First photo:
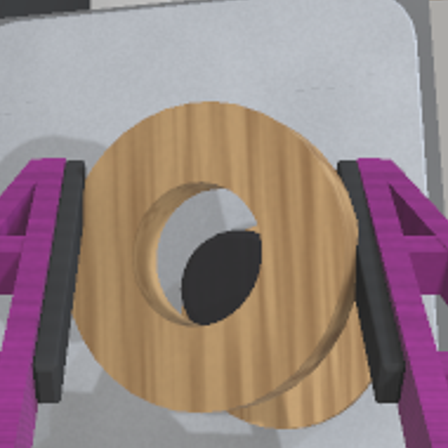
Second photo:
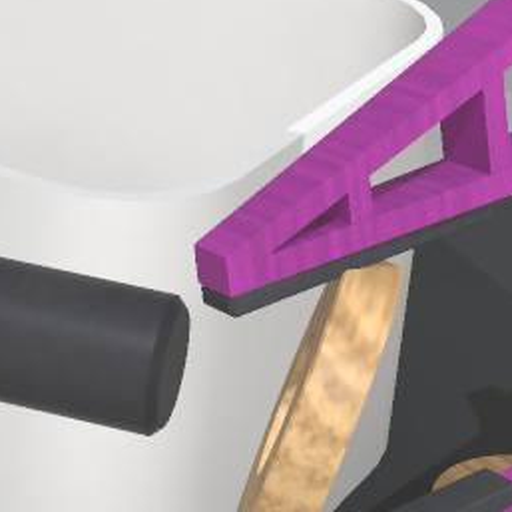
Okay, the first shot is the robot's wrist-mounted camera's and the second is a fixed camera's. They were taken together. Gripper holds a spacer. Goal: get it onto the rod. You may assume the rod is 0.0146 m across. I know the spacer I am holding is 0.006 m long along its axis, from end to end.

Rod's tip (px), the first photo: (236, 285)
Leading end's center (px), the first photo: (217, 257)
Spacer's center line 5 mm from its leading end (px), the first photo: (197, 254)
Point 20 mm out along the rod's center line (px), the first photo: (204, 259)
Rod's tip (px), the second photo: (173, 367)
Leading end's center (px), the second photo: (286, 401)
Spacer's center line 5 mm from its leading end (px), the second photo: (333, 421)
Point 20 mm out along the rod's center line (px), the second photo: (367, 410)
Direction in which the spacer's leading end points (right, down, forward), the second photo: [-0.92, -0.37, 0.13]
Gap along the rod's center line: 12.0 mm
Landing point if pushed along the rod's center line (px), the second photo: (170, 375)
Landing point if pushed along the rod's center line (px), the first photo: (235, 273)
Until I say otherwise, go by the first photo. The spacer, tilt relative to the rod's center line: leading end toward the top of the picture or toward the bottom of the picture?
Up
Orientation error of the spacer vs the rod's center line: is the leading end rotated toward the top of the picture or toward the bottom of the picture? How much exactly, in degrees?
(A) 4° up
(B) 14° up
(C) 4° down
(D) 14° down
A
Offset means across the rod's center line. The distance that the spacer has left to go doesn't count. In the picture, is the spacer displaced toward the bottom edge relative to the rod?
No
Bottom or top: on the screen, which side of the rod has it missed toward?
top
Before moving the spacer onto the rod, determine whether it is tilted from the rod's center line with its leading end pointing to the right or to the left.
Right
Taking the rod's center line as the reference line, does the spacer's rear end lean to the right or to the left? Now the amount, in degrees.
Left, 14°
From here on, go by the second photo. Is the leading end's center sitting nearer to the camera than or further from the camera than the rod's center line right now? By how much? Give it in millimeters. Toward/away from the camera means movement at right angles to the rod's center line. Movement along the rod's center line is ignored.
Nearer, 1.3 mm
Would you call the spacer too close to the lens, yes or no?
Yes
